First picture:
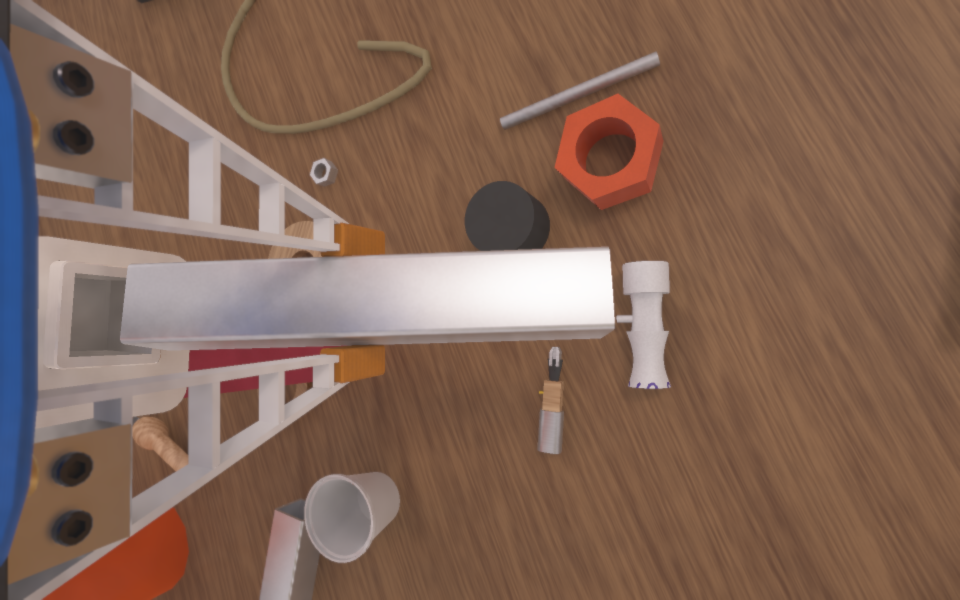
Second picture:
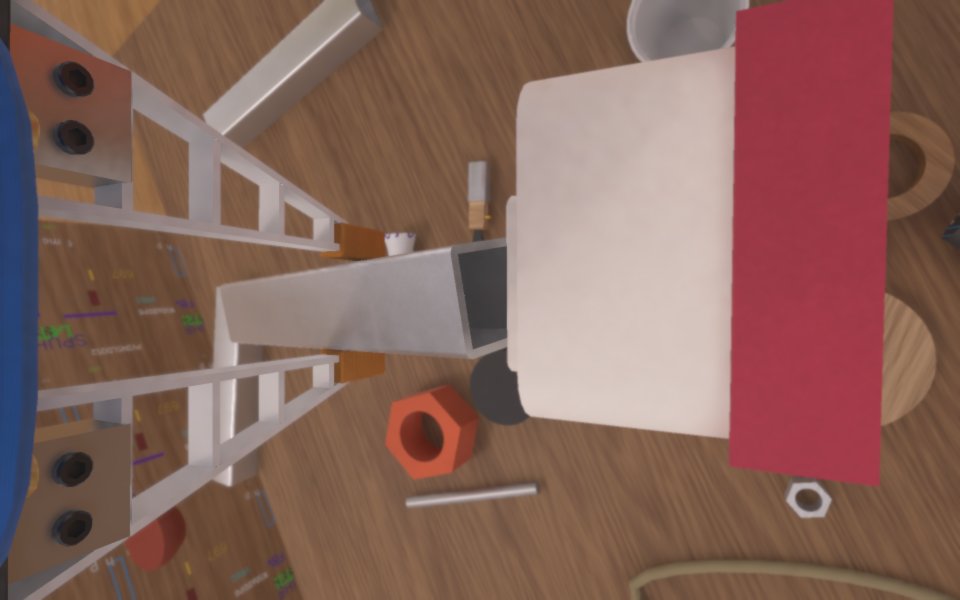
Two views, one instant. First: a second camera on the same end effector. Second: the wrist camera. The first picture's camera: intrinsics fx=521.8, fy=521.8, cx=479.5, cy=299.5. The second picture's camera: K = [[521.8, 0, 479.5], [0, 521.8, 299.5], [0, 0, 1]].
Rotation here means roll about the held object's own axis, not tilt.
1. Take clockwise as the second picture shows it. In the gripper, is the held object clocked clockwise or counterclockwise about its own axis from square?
counterclockwise

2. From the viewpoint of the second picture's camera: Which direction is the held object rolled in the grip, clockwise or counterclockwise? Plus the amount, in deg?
counterclockwise, 10 deg
